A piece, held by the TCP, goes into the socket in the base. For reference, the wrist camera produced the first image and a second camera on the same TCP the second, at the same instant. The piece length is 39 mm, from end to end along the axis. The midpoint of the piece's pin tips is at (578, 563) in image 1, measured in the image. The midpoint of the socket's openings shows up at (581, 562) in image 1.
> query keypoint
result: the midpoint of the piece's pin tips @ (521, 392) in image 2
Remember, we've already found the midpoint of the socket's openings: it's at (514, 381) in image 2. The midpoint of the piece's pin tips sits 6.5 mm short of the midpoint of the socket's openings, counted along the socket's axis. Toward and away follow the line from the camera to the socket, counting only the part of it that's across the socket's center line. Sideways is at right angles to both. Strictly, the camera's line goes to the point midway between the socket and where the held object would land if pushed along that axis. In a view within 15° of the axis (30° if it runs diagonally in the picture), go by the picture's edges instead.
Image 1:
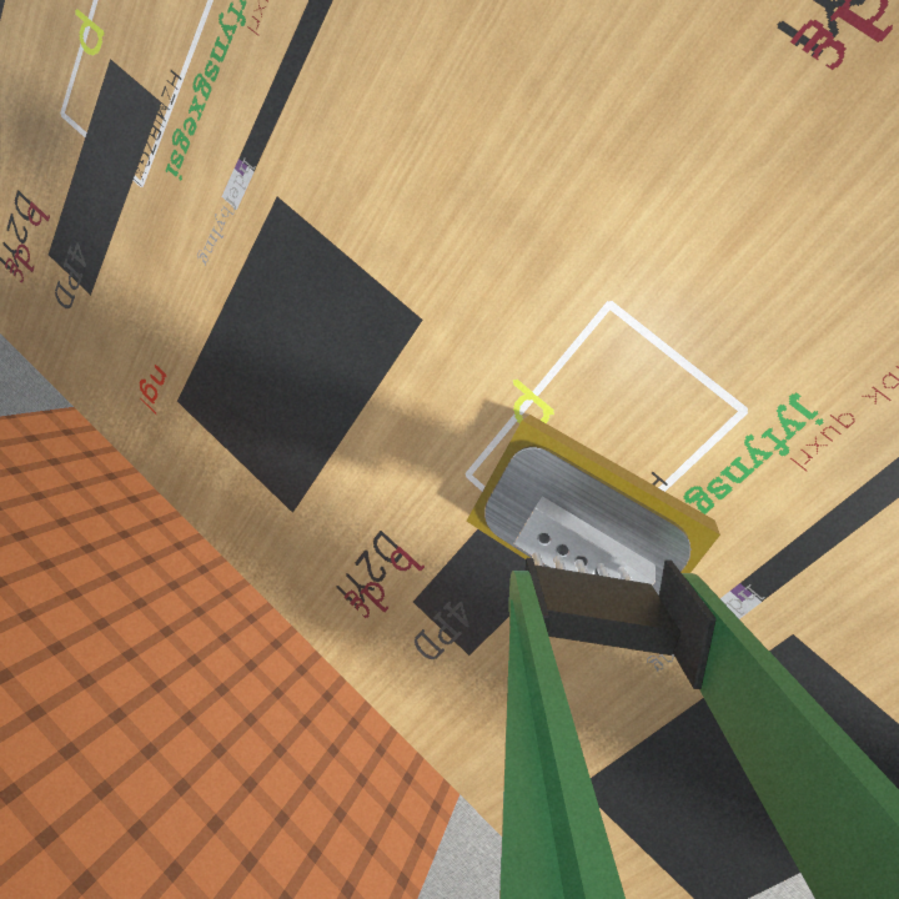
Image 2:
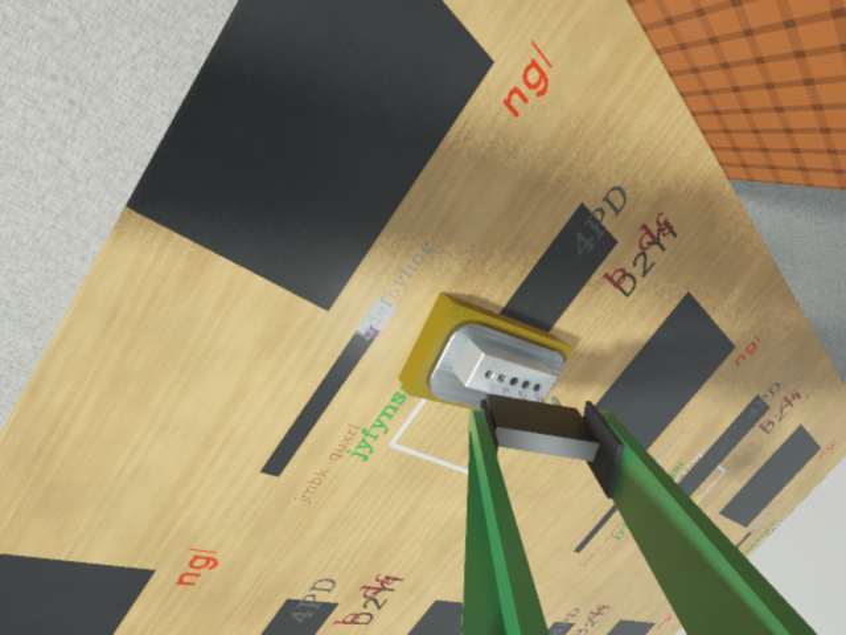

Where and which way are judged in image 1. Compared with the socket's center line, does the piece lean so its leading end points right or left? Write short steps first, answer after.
Leading end at (578, 563)
30 mm back along its center line: (601, 614)
If it were straight, that would be at (567, 602)
The difference has a component of 36.6 px right
At about 3.4 px/mm, that's 36.6 / 3.4 = 10.8 mm
Its back end leans asin(10.8 / 30) = 21° that way, so its leading end points left
Answer: left
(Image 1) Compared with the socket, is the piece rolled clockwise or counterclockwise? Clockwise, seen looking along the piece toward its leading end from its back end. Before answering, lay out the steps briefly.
Across its leading end, its midline runs from (532, 555) to (625, 570)
Matched to the socket, that would run from (536, 544) to (619, 581)
So it's rolled about 15° counterclockwise
Answer: counterclockwise
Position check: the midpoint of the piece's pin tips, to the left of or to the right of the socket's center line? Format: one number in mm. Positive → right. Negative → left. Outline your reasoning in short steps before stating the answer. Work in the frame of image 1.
Leading end at (578, 563), socket at (581, 562)
Gap along the axis ≈ 6.5 mm
Pushed straight in, it lands at (581, 556)
Its miss has a component of 1.9 px left
Scale that way ≈ 2.78 px/mm
Offset = 1.9 / 2.78 = 0.7 mm
Answer: -0.7
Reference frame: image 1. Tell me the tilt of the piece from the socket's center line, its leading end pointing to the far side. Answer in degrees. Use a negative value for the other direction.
-2
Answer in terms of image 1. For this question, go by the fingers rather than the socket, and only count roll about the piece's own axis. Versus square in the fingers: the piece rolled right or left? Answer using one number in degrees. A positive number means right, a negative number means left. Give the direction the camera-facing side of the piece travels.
+10
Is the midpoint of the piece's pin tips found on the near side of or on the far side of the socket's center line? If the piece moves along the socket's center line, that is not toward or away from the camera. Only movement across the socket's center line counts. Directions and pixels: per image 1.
near side
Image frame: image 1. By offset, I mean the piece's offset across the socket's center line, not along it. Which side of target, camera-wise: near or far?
Near.
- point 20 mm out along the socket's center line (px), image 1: (574, 585)
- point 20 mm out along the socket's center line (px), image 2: (538, 405)
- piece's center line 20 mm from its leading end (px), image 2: (532, 416)
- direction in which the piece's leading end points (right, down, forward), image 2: [0.00, -0.32, 0.95]
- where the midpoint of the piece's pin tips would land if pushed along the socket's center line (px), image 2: (514, 385)
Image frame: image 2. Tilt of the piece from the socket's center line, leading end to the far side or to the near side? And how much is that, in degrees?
far side, 18 degrees
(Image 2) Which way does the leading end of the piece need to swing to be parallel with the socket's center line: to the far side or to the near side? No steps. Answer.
near side
